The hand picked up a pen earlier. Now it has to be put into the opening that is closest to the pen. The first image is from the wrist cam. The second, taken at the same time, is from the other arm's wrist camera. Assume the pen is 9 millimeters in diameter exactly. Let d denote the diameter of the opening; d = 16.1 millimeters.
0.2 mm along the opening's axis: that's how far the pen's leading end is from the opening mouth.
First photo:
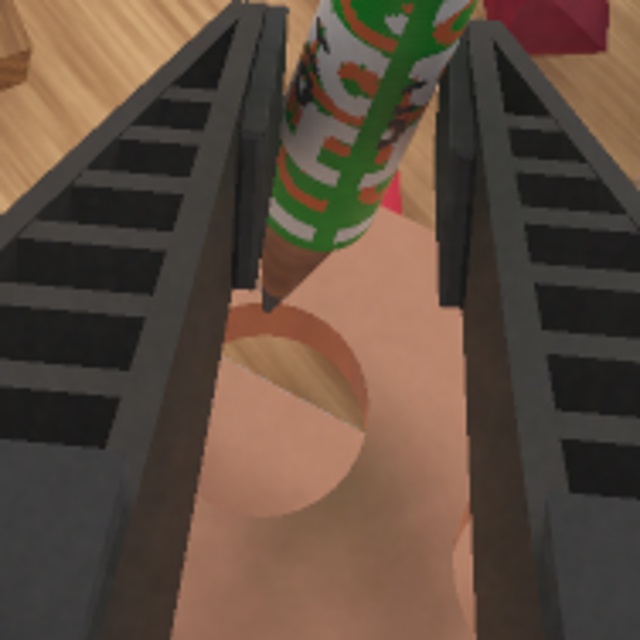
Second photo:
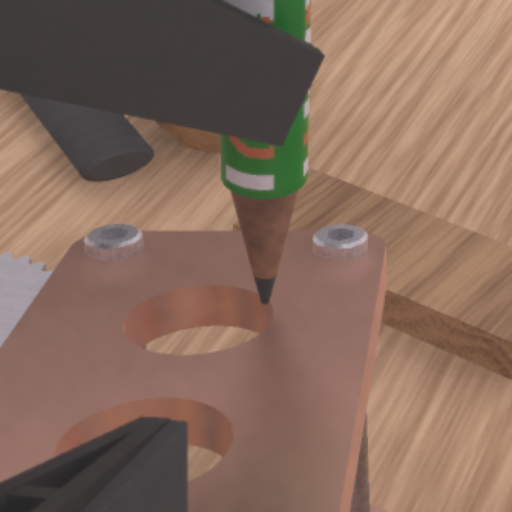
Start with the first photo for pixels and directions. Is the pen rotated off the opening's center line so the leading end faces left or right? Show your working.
Leading end at (266, 307)
30 mm back along its center line: (358, 92)
If it were straight, that would be at (267, 80)
The difference has a component of 91.1 px right
At about 14.92 px/mm, that's 91.1 / 14.92 = 6.1 mm
Its back end leans asin(6.1 / 30) = 12° that way, so its leading end points left
Answer: Left
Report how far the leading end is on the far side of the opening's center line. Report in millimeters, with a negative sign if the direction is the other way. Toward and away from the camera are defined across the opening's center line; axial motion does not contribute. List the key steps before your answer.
The first photo: leading end at (266, 307), opening at (262, 403)
The second photo: leading end at (265, 301), opening at (199, 318)
Let g be the gap along the axis, d the offset away from the first photo's camera, and s the offset to the right in the first photo
s ≈ 0.3 mm
In the first photo it looks 6.9 mm out along the axis: 0.42 g + 0.91 d = 6.9
In the second photo it looks 1.0 mm out along the axis: 0.88 g + 0.12 d - 0.45 s = 1.0
Solving: g = 0.3 mm, d = 7.5 mm
Answer: 7.5
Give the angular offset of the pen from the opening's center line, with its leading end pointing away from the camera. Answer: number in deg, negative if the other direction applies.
1
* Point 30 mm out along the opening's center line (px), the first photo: (262, 182)
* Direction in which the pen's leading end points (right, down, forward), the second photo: [-0.13, 0.84, 0.53]
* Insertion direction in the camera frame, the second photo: [-0.03, 0.93, 0.37]
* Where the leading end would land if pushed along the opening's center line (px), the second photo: (265, 303)
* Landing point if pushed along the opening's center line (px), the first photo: (266, 308)
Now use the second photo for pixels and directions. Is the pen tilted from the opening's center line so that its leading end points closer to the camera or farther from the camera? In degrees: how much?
12° farther
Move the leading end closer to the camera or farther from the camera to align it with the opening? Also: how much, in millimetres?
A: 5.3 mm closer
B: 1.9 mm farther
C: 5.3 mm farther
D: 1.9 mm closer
D
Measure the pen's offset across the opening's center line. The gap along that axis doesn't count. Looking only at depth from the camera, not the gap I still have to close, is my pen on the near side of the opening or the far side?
It's on the far side.
